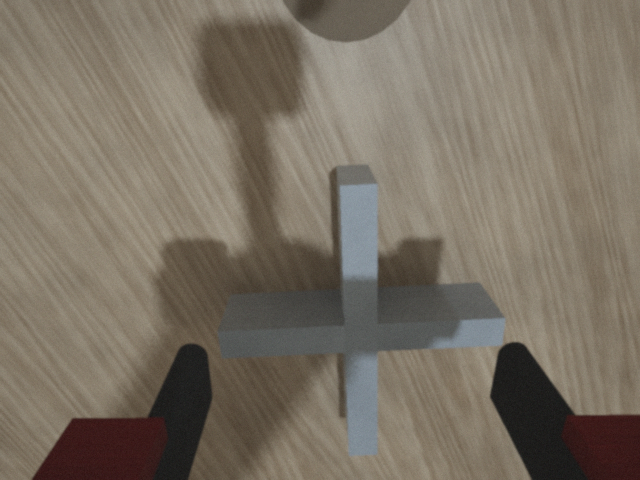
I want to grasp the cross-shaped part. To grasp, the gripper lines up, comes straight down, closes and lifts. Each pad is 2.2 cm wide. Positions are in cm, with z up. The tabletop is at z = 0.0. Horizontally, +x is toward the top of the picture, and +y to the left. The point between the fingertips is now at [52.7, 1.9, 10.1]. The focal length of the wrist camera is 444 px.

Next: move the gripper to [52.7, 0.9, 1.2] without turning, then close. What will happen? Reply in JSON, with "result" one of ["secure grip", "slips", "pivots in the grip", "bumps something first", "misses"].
{"result": "secure grip"}
